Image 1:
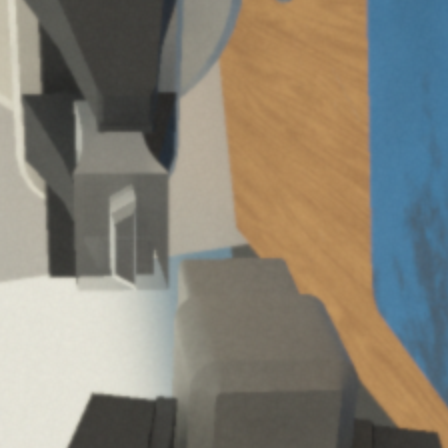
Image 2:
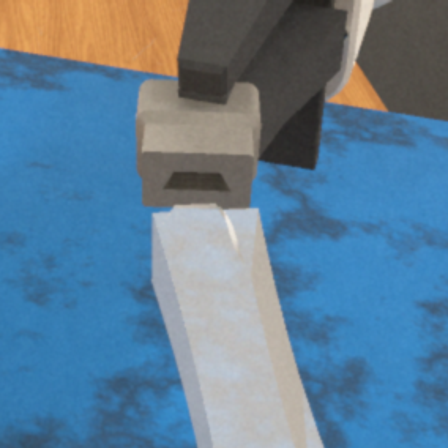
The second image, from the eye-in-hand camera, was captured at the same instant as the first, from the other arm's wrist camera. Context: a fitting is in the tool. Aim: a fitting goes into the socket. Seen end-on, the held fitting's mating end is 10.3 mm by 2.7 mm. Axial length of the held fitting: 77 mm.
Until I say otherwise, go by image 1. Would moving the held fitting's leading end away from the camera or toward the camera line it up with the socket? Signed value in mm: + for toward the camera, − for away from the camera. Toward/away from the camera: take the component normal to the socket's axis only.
-2
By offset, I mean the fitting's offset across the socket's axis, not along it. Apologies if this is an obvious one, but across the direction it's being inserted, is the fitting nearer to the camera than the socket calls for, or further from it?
nearer
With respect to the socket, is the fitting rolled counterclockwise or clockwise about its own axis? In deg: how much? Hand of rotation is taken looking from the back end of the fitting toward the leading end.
1° clockwise
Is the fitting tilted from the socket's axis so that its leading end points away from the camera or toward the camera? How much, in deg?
9° toward
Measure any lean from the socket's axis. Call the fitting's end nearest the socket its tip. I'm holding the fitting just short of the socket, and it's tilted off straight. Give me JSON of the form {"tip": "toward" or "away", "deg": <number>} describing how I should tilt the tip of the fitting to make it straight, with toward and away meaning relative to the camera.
{"tip": "away", "deg": 9}
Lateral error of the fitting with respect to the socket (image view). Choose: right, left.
Left
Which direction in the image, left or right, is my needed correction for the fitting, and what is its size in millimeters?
Right, 8 mm
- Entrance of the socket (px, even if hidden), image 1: [228, 345]
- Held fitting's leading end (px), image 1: [124, 249]
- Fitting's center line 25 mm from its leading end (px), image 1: [117, 203]
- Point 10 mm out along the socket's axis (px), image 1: [214, 300]
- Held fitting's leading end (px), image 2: [194, 211]
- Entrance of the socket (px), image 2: [197, 181]
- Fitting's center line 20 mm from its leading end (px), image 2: [218, 301]
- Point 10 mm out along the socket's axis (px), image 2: [196, 214]
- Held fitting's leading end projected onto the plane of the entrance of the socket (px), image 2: [196, 132]
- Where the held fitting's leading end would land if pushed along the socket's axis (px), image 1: [140, 344]
